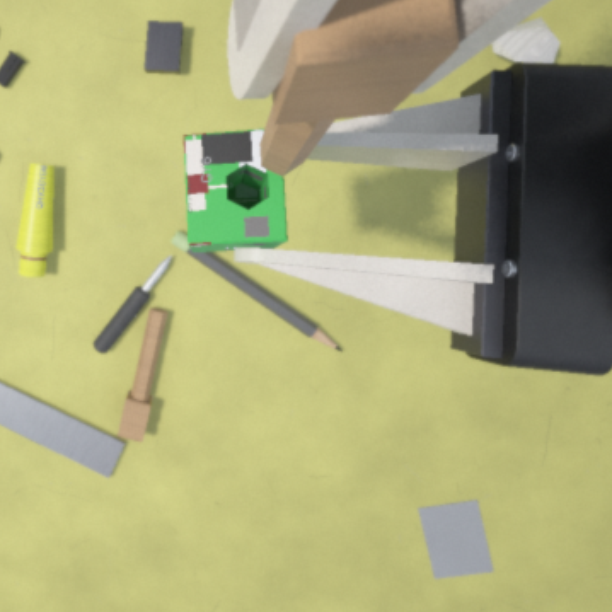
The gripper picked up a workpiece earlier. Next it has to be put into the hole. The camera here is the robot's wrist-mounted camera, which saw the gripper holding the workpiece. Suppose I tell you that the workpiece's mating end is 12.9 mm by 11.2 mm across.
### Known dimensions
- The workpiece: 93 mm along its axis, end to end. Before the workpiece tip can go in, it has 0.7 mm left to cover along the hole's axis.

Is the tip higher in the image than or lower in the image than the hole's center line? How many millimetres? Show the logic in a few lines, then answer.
Tip at (280, 153), hole at (247, 186)
Gap along the axis ≈ 0.7 mm
Pushed straight in, it lands at (280, 154)
Its miss has a component of 31.1 px toward the top of the picture
Scale that way ≈ 3.53 px/mm
Offset = 31.1 / 3.53 = 8.8 mm
So: higher, 8.8 mm
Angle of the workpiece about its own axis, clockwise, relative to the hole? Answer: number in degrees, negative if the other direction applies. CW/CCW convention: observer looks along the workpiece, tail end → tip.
-1
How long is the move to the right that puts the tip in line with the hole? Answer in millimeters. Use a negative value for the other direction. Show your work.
Tip at (280, 153), hole at (247, 186)
Gap along the axis ≈ 0.7 mm
Pushed straight in, it lands at (280, 154)
Its miss has a component of 33.9 px to the right
Scale that way ≈ 3.69 px/mm
Offset = 33.9 / 3.69 = 9.2 mm
So: -9.2
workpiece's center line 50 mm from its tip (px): (310, 96)
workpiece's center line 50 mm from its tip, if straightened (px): (310, 96)
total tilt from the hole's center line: 0°
